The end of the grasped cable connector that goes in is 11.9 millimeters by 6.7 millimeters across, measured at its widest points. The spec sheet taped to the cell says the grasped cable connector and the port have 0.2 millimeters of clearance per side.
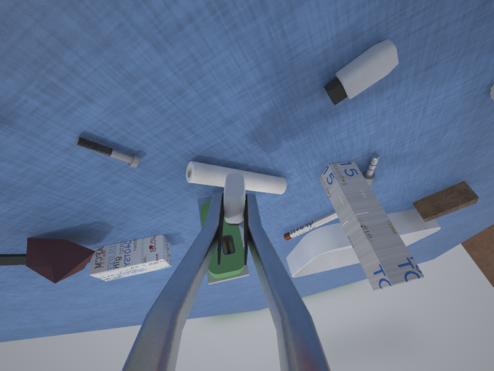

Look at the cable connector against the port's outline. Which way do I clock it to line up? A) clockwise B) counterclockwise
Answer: B
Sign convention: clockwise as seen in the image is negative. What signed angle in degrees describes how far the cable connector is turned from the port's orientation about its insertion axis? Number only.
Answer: -13
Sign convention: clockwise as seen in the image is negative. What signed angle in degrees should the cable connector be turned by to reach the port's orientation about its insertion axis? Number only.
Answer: 13
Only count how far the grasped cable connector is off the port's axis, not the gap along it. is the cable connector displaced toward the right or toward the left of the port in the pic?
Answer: toward the right
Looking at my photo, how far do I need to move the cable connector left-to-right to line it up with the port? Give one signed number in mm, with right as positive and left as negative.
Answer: -3.8 mm
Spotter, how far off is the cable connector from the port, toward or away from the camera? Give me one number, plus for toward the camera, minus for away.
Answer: -5.5 mm
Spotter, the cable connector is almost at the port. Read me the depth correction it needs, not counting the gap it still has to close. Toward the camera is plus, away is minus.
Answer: +5.5 mm
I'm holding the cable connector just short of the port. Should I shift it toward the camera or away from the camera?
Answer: I should shift it toward the camera.
